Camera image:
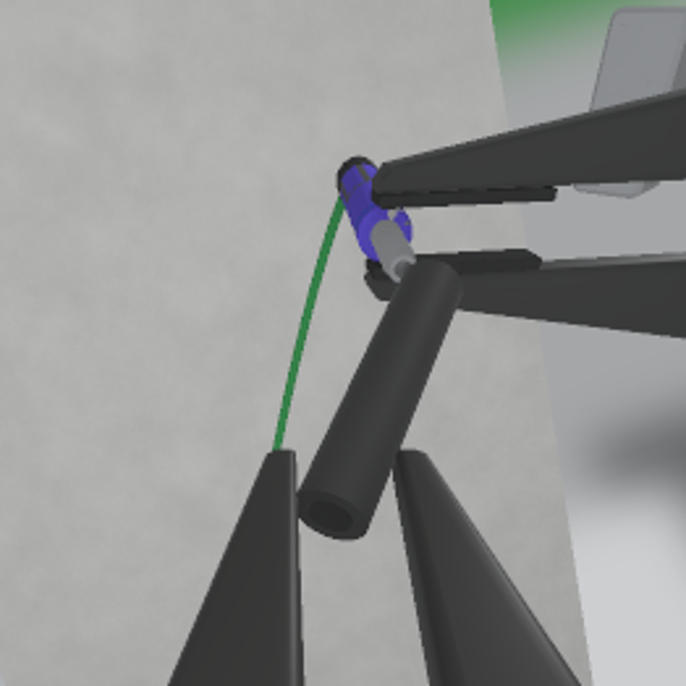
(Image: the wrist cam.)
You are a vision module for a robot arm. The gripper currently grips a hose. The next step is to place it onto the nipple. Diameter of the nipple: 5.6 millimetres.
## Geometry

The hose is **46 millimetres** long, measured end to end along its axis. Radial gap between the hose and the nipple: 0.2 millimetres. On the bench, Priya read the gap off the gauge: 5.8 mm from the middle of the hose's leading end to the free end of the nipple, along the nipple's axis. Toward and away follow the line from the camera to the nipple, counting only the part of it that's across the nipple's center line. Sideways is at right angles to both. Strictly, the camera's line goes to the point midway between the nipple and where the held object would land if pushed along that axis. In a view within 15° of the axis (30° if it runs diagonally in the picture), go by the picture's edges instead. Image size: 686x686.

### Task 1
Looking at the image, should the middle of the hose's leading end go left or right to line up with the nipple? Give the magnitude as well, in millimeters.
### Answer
Left, 2.6 mm
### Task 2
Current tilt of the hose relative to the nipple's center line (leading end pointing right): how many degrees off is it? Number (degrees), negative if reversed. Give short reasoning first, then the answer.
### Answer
Leading end at (431, 285)
30 mm back along its center line: (370, 423)
If it were straight, that would be at (479, 367)
The difference has a component of 125.0 px left
At about 8.27 px/mm, that's 125.0 / 8.27 = 15.1 mm
Its back end leans asin(15.1 / 30) = 30° that way, so its leading end points right
=> +30
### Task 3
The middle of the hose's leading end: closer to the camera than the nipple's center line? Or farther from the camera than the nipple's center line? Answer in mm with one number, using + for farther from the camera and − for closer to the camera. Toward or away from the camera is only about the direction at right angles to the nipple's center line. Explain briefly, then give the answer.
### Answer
Leading end at (431, 285), nipple at (402, 269)
Gap along the axis ≈ 5.8 mm
Pushed straight on, it lands at (424, 273)
Its miss has a component of 15.6 px farther from the camera
Scale that way ≈ 5.93 px/mm
Offset = 15.6 / 5.93 = 2.6 mm
=> +2.6
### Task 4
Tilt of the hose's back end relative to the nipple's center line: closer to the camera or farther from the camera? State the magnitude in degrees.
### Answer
Farther, 4°
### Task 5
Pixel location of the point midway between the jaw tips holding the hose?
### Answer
(344, 462)
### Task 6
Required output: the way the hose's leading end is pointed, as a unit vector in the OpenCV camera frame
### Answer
[0.40, -0.77, 0.51]
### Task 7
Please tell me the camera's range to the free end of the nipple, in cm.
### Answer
11.9 cm
